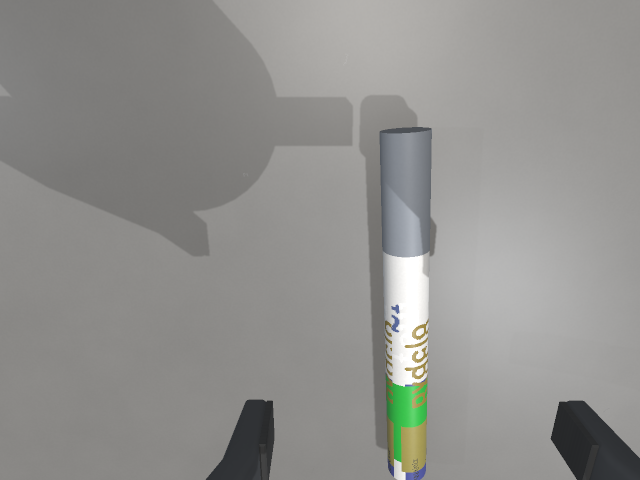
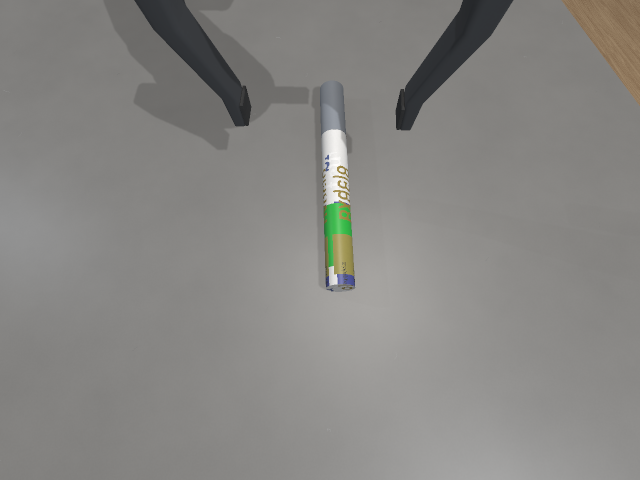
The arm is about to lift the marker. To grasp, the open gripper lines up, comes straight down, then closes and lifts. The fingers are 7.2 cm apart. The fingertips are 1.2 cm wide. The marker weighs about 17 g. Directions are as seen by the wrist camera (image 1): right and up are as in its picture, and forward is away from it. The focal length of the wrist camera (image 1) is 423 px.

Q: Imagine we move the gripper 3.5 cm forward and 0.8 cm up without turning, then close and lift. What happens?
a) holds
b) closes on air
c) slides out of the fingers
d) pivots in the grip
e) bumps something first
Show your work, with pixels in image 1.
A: Open fingertips: [286, 353] and [499, 353]
Their height above the table: 2.3 cm
Way in: clear.
Between the pads: nothing. They close 0.7 cm short of it.
Answer: b
